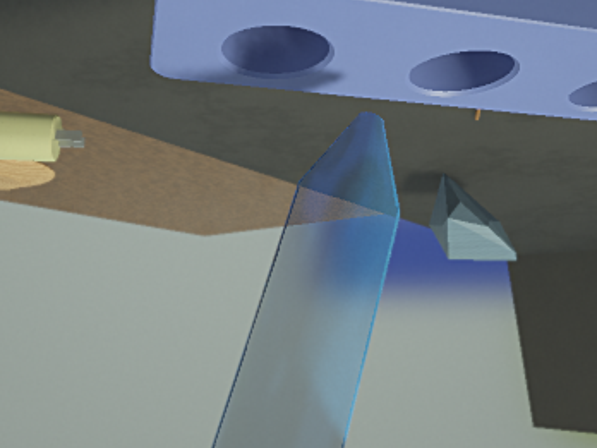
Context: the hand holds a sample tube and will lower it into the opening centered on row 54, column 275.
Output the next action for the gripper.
Swing the sample tube's tail end 18° right and 6° to the far side, pivoting on its tip. Shift the sample tube 22.7 mm left and 9.9 mm to the near side. Then slide it straight in.

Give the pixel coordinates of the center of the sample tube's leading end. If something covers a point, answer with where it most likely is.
[370, 118]

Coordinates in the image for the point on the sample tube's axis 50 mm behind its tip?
[311, 326]

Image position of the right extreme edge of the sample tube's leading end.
[382, 121]

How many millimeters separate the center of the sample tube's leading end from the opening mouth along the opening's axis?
13.6 mm

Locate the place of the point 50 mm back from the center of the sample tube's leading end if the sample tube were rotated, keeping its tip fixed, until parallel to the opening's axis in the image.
[387, 340]

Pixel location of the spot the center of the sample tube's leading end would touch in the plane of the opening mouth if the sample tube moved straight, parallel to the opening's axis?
[367, 68]

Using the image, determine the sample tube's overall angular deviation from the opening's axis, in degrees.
19°
